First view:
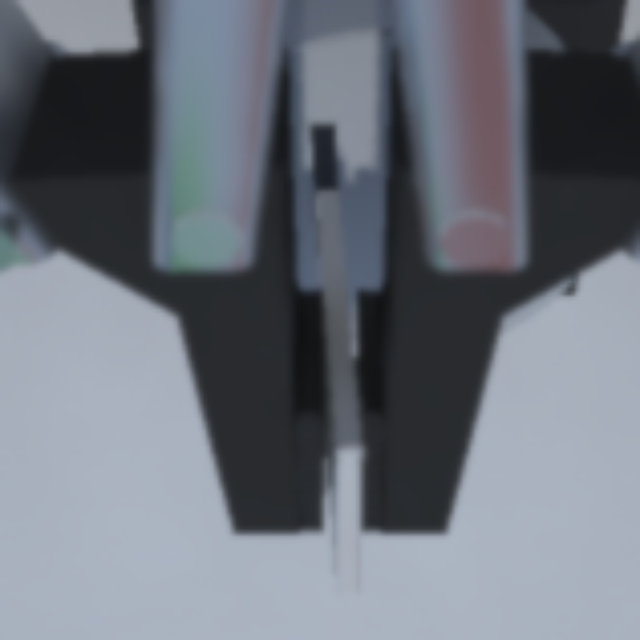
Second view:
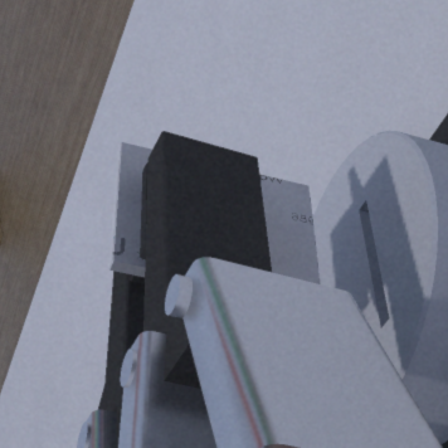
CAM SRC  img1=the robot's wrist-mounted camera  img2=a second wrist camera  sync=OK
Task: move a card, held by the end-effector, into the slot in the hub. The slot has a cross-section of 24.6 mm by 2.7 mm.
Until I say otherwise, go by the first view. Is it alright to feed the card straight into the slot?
Yes. It's lined up and straight, so push it straight in.
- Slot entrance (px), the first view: (326, 210)
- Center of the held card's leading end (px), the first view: (327, 275)
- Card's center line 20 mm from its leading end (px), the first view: (339, 423)
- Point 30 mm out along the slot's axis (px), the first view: (332, 418)
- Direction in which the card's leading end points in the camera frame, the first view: [-0.06, -0.85, 0.53]
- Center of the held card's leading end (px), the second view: (313, 245)
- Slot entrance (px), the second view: (373, 260)
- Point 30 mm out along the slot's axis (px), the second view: (195, 218)
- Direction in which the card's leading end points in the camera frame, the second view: [0.95, 0.22, 0.23]
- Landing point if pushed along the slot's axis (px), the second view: (373, 260)
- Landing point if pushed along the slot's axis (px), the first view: (326, 210)
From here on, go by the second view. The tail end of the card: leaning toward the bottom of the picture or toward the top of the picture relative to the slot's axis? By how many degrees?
1 degree down
